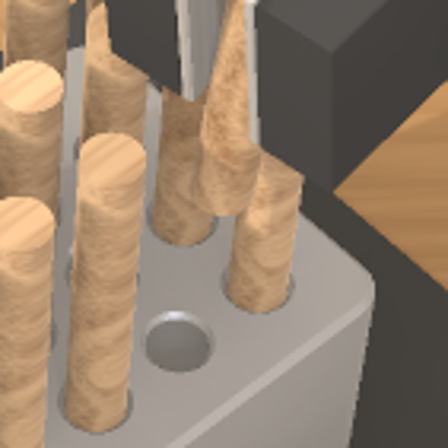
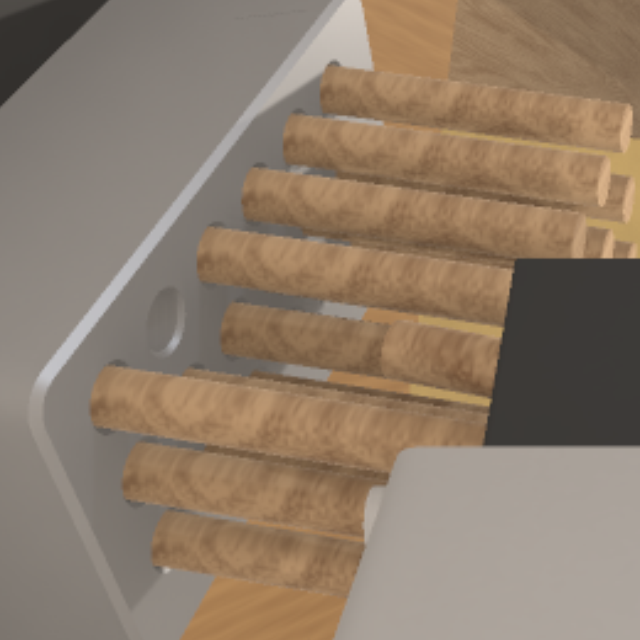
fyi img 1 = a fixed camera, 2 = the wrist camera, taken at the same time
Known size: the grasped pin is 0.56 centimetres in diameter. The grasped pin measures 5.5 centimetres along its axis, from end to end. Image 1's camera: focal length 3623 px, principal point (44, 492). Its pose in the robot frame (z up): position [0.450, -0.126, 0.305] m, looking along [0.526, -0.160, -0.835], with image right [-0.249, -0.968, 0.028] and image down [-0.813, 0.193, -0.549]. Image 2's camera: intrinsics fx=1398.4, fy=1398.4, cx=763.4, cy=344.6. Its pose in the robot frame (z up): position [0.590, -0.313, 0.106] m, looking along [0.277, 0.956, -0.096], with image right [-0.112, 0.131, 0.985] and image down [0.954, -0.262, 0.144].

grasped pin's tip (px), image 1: (221, 190)
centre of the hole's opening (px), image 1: (177, 341)
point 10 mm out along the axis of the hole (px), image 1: (184, 276)
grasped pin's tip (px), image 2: (395, 349)
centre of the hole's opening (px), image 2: (166, 322)
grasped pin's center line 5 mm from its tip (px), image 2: (445, 358)
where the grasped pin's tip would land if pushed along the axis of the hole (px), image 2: (154, 313)
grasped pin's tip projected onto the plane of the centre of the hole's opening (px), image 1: (203, 350)
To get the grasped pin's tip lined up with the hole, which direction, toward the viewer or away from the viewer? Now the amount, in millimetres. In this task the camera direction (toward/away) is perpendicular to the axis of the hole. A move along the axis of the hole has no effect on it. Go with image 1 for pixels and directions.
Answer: away, 0.6 mm
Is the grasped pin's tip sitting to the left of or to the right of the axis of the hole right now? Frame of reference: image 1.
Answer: right
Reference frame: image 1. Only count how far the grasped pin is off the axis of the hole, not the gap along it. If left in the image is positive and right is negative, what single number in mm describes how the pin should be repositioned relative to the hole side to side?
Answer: +2.4 mm
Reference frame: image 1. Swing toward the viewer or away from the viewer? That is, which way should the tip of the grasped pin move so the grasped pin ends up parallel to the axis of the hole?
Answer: away
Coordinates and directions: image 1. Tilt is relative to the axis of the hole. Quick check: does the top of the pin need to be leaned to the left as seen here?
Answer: Yes.
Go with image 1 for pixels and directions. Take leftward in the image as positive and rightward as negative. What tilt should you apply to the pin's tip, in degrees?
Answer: -4°
